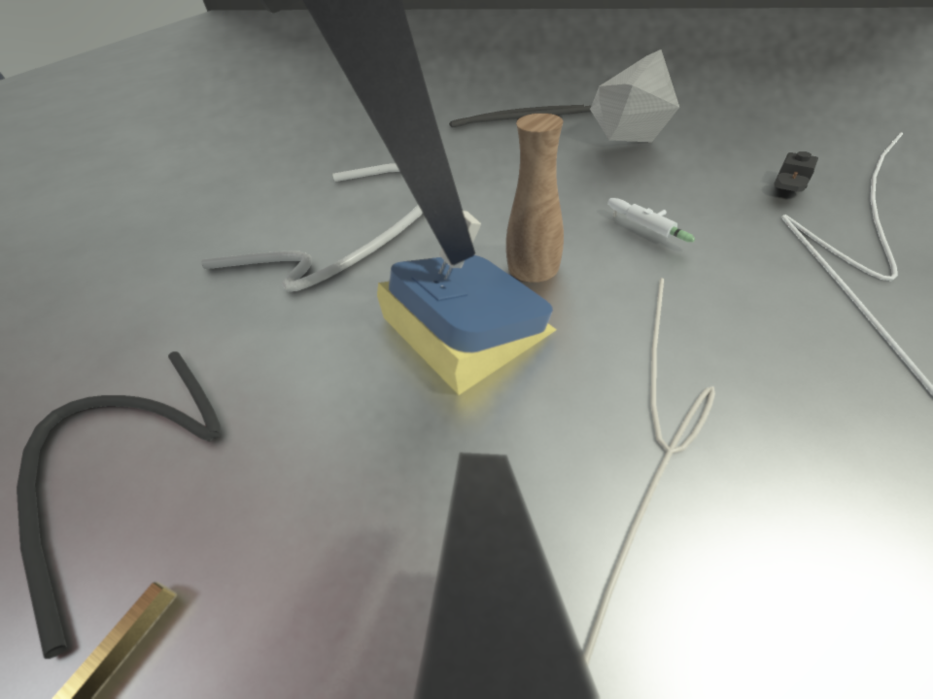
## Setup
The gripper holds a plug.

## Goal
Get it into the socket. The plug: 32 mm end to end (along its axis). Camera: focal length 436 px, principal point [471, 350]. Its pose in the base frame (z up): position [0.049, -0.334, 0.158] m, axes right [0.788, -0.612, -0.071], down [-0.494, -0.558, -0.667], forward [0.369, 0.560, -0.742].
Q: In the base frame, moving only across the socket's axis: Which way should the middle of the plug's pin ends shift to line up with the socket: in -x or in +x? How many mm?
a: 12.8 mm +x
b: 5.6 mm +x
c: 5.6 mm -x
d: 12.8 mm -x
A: c

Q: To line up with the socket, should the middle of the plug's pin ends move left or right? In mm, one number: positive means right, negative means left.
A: -1.0

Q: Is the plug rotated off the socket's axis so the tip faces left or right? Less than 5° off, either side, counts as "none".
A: left

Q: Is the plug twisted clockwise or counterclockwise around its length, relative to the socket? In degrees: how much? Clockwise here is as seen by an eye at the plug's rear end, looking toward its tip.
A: Can't tell exactly from this view: probably between 10° clockwise and 22° counterclockwise. A closer look or another angle would help.

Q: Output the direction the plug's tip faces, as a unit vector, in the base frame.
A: [-0.48, 0.12, -0.87]

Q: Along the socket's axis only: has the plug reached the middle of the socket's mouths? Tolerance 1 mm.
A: yes
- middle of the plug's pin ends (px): [443, 276]
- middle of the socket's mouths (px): [439, 284]

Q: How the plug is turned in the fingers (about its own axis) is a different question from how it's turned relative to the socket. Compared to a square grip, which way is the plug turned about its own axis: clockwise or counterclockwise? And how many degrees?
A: Unclear from this view: probably between 5° clockwise and 27° counterclockwise. A closer look or another angle would help.
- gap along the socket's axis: 0.7 mm

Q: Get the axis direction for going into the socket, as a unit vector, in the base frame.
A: [-0.36, 0.00, -0.93]
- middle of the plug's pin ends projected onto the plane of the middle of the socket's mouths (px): [443, 277]
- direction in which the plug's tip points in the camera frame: [-0.40, 0.75, 0.53]

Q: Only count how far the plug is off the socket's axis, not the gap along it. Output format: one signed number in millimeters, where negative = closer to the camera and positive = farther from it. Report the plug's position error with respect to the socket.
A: 8.1

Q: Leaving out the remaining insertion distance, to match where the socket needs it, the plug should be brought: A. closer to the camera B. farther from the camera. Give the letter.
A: A
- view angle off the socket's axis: 63°
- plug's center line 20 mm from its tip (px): [459, 239]
